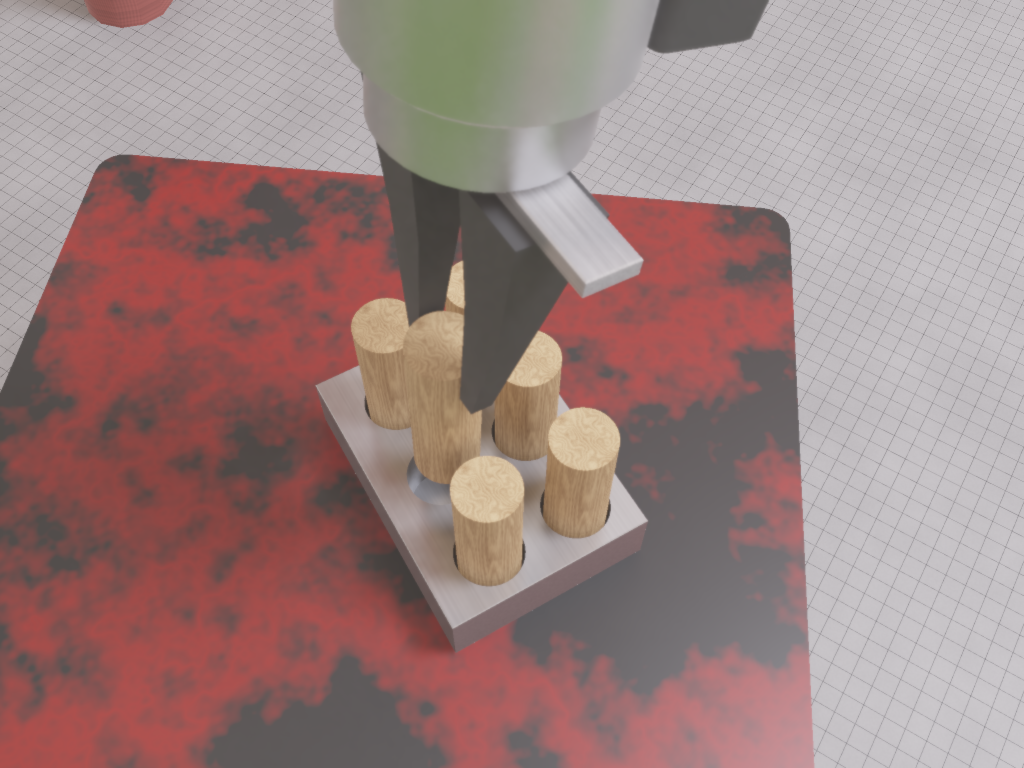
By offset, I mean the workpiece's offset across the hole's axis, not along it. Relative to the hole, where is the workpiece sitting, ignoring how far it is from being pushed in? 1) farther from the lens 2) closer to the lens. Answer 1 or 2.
2
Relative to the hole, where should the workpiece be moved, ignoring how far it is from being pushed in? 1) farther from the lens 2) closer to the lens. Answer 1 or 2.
1
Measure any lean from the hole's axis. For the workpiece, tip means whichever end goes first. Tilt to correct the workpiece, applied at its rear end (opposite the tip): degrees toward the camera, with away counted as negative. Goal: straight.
-4°
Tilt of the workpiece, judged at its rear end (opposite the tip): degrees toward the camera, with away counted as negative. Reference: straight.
4°
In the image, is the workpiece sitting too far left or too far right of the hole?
Right
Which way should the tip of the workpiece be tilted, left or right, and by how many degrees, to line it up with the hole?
Right, 2 degrees
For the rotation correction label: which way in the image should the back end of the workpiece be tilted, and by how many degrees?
Left, 2°
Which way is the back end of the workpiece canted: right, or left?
It's canted right.
